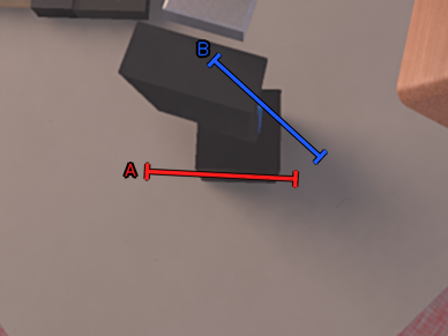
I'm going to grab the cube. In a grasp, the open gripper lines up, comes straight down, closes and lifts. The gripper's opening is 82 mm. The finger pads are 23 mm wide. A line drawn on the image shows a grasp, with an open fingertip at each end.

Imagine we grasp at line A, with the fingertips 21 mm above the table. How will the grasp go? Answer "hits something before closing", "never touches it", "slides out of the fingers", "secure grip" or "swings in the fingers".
secure grip
